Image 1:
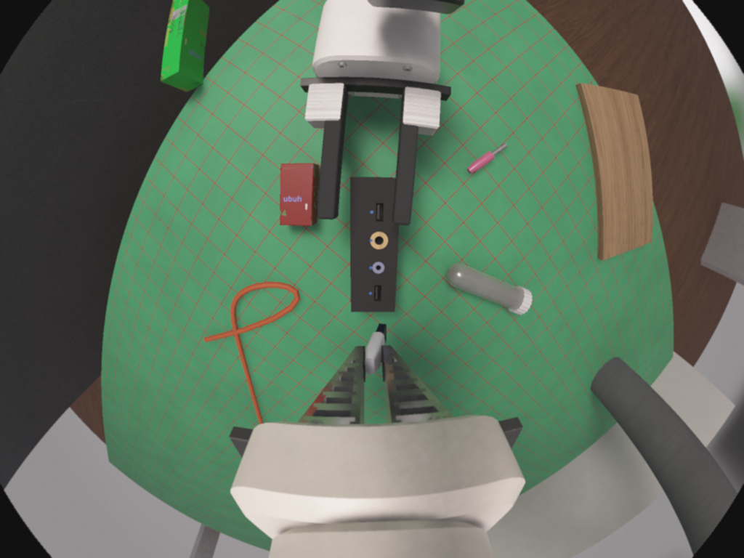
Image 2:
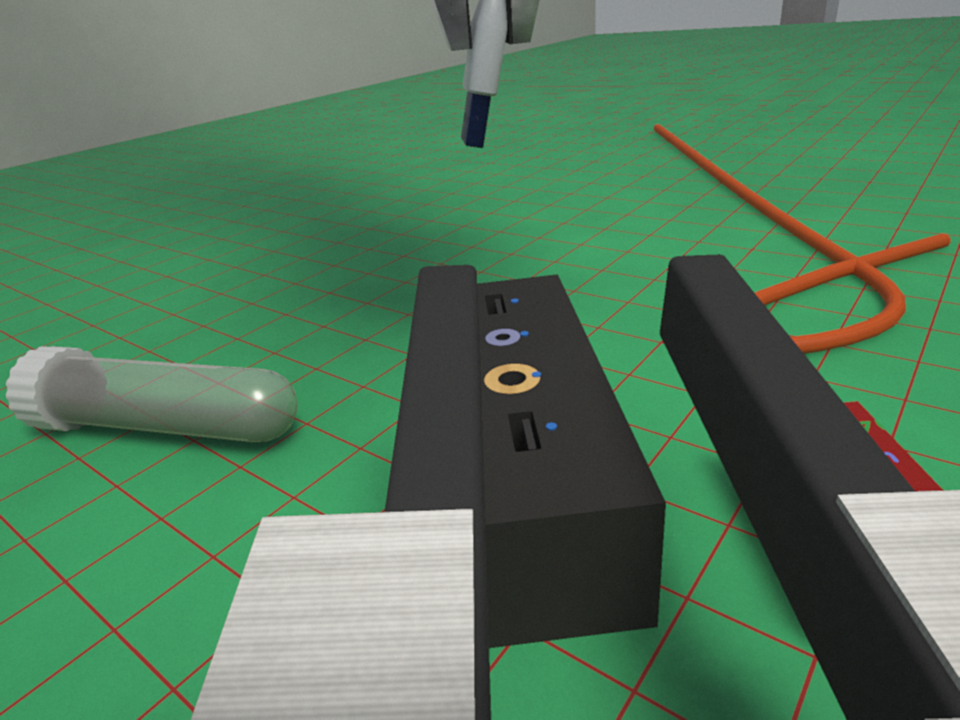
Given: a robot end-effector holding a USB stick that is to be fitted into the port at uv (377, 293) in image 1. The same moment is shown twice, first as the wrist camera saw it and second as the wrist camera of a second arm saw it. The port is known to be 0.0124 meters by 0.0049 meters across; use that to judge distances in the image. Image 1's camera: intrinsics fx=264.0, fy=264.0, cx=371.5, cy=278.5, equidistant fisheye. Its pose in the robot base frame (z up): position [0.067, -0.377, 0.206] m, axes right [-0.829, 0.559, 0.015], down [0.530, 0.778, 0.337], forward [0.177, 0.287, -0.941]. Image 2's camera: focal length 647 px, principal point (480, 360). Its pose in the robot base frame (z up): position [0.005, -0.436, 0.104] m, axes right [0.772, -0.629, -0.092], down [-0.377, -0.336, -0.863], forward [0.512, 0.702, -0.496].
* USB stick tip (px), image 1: (382, 331)
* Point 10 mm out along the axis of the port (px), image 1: (378, 298)
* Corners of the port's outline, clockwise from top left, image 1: (374, 285), (381, 285), (380, 301), (374, 301)
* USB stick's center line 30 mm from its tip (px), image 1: (370, 363)
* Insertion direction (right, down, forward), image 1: [-0.01, -0.34, 0.94]
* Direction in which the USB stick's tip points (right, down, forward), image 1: [0.23, -0.36, 0.90]
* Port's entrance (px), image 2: (495, 303)
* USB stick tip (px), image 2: (471, 143)
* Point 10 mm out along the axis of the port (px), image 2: (492, 269)
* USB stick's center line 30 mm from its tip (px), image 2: (491, 7)
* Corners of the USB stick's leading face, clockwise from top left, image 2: (460, 138), (477, 140), (483, 148), (465, 146)
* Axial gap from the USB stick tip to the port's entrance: 40 mm
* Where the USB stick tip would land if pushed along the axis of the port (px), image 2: (485, 292)
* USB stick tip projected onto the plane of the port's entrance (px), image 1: (380, 303)

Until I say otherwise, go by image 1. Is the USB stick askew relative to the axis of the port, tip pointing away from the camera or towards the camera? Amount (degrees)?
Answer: Towards, 1°

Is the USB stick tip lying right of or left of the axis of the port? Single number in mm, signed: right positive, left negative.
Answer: +1

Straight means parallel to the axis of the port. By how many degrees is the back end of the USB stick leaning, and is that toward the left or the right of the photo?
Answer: 15°, toward the left.

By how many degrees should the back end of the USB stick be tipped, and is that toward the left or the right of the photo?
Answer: 15°, toward the right.

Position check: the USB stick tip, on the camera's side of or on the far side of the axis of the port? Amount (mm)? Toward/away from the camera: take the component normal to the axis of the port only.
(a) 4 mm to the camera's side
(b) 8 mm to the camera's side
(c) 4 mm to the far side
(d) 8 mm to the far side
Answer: d

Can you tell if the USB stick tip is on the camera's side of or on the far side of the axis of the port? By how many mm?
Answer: Far side, 8 mm
